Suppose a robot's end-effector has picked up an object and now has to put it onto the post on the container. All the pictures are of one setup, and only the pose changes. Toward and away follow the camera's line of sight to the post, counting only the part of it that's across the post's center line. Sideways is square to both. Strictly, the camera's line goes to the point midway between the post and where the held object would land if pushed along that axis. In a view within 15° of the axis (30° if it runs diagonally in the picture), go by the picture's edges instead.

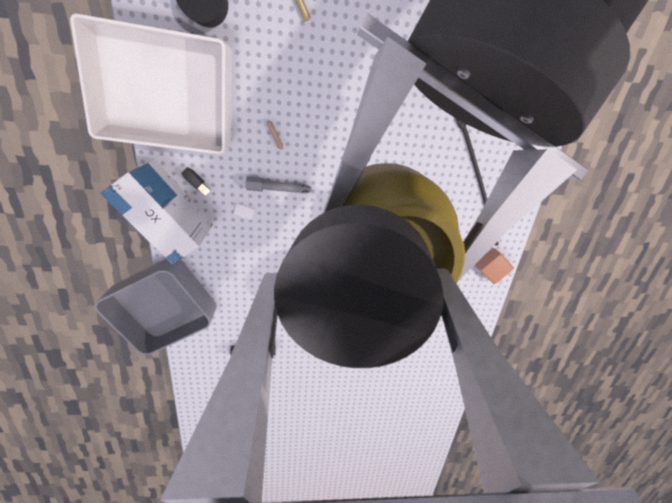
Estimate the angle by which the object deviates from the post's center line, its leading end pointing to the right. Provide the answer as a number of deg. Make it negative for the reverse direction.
7.1
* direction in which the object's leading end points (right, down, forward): [0.10, -0.40, 0.91]

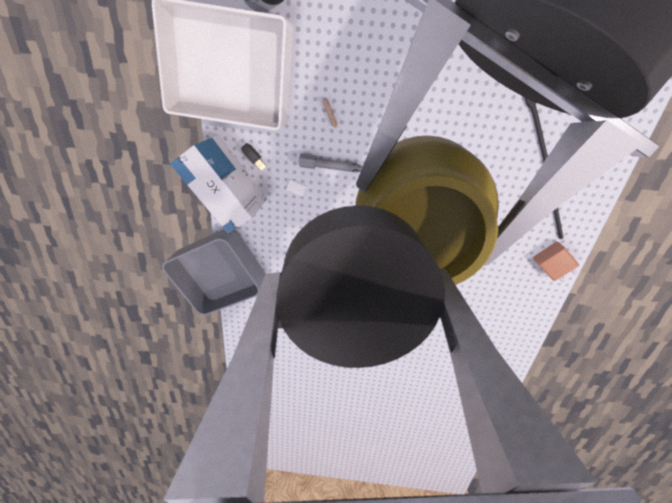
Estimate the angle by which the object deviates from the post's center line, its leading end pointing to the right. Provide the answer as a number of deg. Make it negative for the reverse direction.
-10.4
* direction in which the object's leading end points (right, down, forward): [-0.03, -0.42, 0.90]

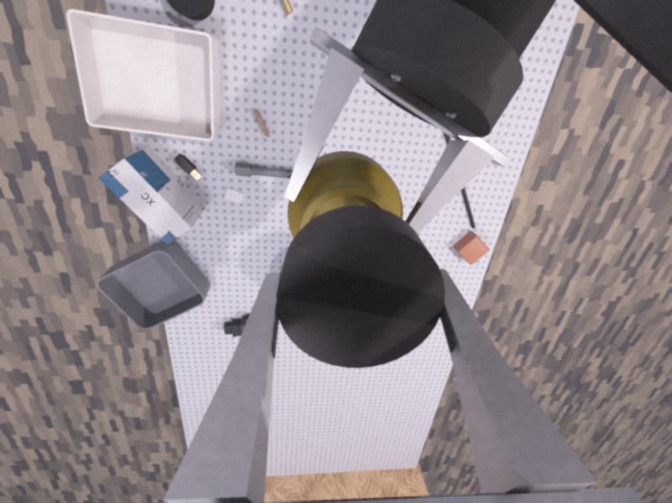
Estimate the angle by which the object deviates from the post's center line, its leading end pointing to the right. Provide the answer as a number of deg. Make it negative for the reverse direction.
0.0
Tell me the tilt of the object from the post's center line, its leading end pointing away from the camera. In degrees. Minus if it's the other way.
0.0
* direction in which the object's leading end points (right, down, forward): [-0.03, -0.42, 0.90]

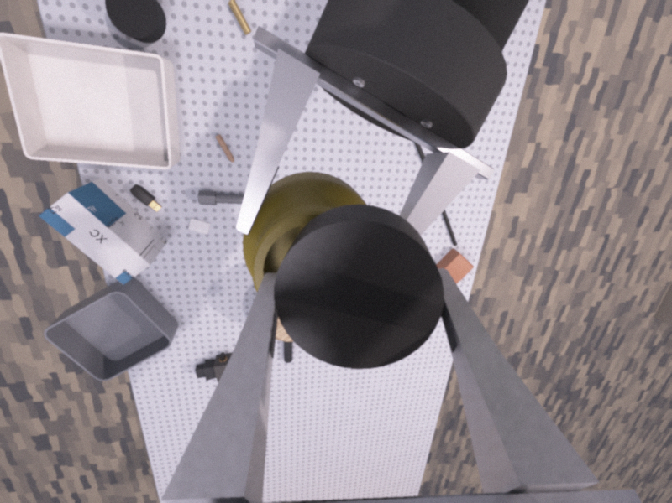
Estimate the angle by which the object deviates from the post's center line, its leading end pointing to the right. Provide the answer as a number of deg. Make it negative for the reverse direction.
10.0
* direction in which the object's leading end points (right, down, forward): [0.07, -0.37, 0.93]

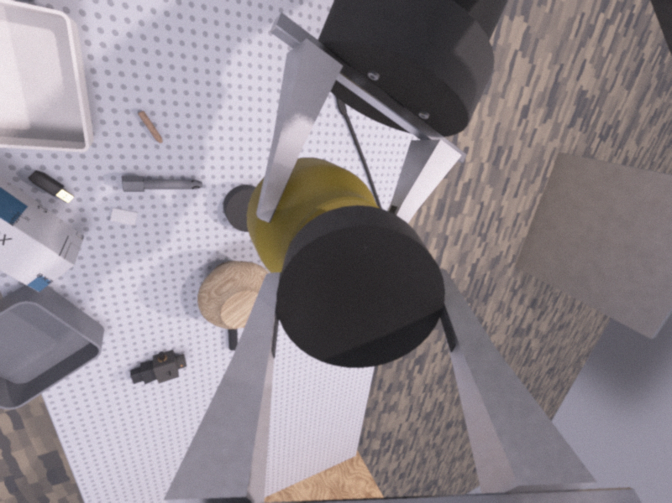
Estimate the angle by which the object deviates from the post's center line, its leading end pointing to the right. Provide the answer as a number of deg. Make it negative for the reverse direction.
15.9
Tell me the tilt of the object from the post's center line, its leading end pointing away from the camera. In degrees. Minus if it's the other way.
14.1
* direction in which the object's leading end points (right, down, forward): [-0.03, -0.42, 0.90]

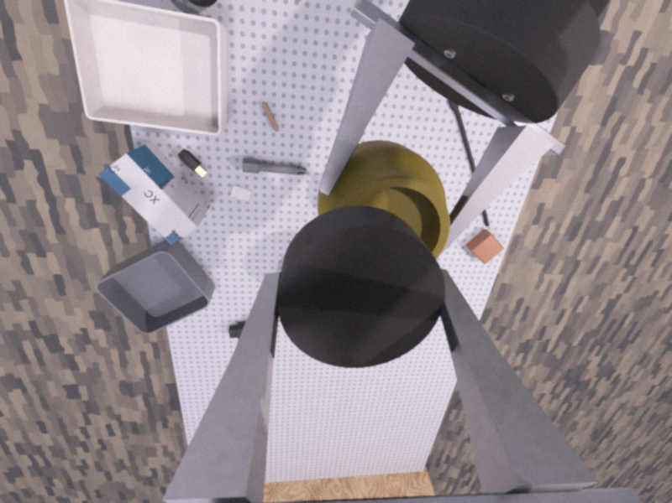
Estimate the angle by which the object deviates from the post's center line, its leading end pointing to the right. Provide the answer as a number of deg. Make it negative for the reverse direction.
-2.0
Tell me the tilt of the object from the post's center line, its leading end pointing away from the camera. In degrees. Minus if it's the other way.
-0.9
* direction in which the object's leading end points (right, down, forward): [-0.08, -0.43, 0.90]

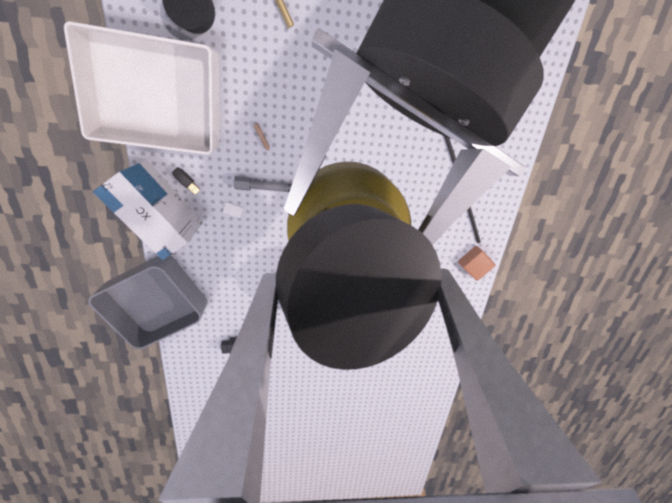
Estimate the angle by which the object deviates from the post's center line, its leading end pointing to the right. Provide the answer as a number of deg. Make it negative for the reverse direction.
-17.8
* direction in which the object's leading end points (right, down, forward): [-0.34, -0.34, 0.88]
